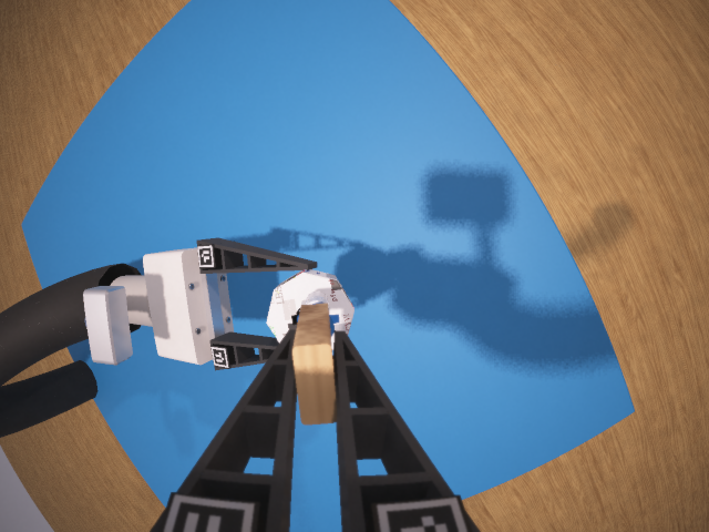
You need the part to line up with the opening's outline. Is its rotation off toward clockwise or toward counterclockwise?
It's off toward clockwise.
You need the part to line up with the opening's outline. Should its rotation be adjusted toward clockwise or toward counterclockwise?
It should be adjusted toward counterclockwise.
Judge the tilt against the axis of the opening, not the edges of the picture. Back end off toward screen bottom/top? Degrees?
Toward screen bottom, 4°
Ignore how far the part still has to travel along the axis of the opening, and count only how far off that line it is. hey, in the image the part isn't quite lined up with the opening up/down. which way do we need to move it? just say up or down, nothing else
down
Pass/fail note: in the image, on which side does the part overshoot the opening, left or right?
Right
